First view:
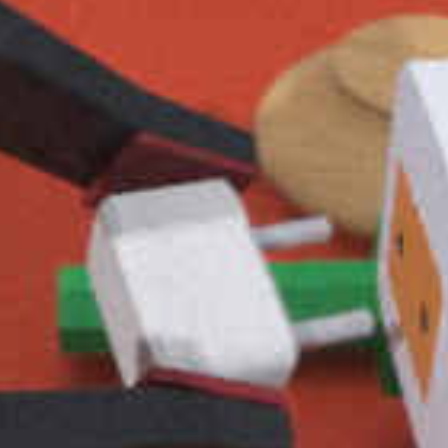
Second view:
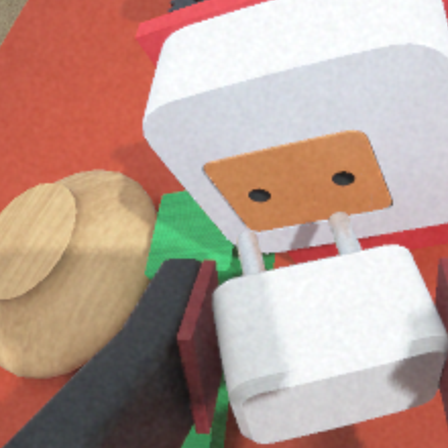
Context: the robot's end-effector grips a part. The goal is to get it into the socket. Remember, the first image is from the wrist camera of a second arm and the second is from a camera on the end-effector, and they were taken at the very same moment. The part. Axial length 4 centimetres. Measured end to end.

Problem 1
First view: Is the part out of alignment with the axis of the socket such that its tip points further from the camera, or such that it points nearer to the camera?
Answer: further

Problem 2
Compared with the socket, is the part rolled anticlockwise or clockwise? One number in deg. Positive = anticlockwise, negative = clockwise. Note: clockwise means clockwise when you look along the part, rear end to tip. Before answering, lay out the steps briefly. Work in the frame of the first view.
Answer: Across its tip, its midline runs from [322, 218] to [374, 332]
Matched to the socket, that would run from [318, 232] to [379, 318]
So it's rolled about 17° clockwise
Answer: -17

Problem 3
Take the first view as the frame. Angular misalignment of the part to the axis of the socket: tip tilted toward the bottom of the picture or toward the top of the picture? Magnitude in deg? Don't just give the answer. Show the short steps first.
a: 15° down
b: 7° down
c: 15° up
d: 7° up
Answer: Tip at [347, 273]
30 mm back along its center line: [182, 306]
If it were straight, that would be at [170, 284]
The difference has a component of 21.8 px toward the bottom of the picture
At about 6.1 px/mm, that's 21.8 / 6.1 = 3.6 mm
Its rear end leans asin(3.6 / 30) = 7° that way, so its tip points toward the top of the picture
Answer: d

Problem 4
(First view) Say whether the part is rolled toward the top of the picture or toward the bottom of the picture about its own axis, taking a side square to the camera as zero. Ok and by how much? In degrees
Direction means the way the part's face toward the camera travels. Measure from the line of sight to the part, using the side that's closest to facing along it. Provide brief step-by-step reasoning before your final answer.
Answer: Across its tip, its midline runs from [322, 218] to [374, 332]
Square to the camera, that would run from [334, 206] to [361, 341]
So it's rolled about 28° toward the top of the picture
Answer: up, 28°
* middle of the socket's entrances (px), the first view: [411, 280]
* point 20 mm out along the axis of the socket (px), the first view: [294, 287]
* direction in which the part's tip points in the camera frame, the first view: [0.92, -0.16, 0.35]
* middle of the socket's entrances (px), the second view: [300, 187]
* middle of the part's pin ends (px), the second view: [292, 227]
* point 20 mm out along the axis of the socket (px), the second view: [299, 269]
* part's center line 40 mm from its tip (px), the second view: [345, 399]
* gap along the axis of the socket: 10.9 mm
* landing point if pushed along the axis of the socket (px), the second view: [293, 184]
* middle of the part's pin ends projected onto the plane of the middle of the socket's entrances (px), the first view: [411, 269]

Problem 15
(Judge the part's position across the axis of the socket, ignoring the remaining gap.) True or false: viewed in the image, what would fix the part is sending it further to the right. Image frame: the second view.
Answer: True

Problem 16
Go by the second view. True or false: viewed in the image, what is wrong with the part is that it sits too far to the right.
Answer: False
